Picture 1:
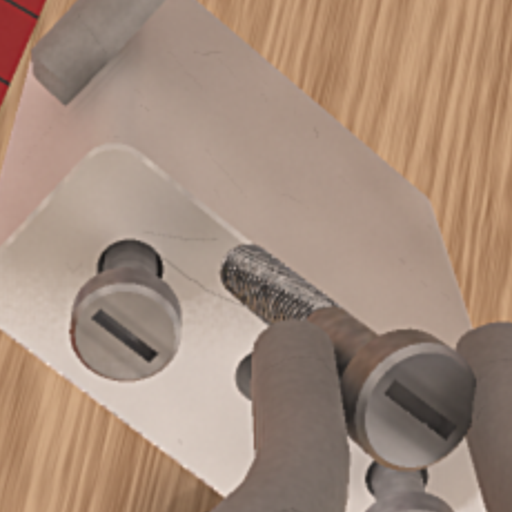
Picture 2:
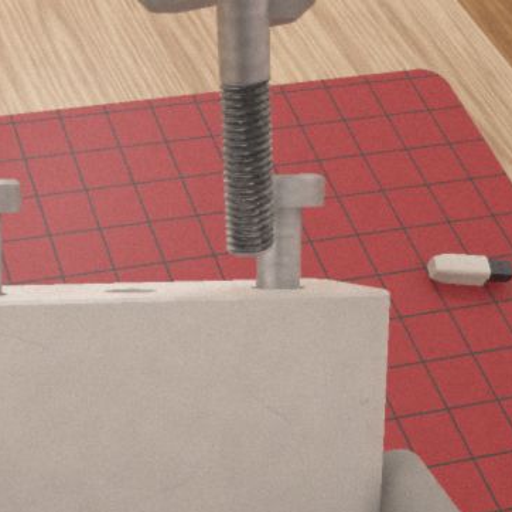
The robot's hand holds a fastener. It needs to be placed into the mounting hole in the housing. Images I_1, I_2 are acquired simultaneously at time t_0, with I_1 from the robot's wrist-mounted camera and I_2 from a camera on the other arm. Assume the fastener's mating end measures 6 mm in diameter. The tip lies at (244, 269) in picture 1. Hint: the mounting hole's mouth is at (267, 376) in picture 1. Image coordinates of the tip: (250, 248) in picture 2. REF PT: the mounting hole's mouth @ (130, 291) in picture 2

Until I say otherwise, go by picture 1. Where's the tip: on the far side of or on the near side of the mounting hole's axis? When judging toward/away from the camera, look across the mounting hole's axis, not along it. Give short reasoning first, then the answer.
Picture 1: tip at (244, 269), mounting hole at (267, 376)
Picture 2: tip at (250, 248), mounting hole at (130, 291)
Let g be the gap along the axis, d the offset away from picture 1's camera, and s the offset to the right in picture 1
s ≈ -1.5 mm
In picture 1 it looks -11.5 mm out along the axis: 0.51 g + 0.86 d + 0.01 s = -11.5
In picture 2 it looks 5.3 mm out along the axis: 1.0 g + 0.04 d - 0.07 s = 5.3
Solving: g = 5.9 mm, d = -16.8 mm
Final answer: Near side
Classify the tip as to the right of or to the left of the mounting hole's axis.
Left
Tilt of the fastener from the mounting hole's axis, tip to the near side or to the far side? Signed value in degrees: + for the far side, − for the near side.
7
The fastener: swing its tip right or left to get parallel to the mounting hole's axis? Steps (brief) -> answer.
Tip at (244, 269)
30 mm back along its center line: (367, 367)
If it were straight, that would be at (255, 420)
The difference has a component of 116.0 px right
At about 11.29 px/mm, that's 116.0 / 11.29 = 10.3 mm
Its tail end leans asin(10.3 / 30) = 20° that way, so its tip points left
Final answer: Right
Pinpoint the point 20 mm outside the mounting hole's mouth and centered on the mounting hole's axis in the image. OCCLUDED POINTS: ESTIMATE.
(276, 476)
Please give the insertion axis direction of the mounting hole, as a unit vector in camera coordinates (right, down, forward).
[0.01, -0.41, 0.91]
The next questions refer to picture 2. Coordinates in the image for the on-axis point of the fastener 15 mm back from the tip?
(246, 131)
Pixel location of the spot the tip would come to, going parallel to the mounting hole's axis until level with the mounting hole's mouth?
(249, 294)
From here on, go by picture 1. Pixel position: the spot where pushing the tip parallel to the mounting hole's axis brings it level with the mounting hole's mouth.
(242, 244)
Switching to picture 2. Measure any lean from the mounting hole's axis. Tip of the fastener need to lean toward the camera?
Yes
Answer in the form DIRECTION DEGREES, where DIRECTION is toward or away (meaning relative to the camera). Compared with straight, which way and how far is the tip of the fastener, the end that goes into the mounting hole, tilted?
away 21
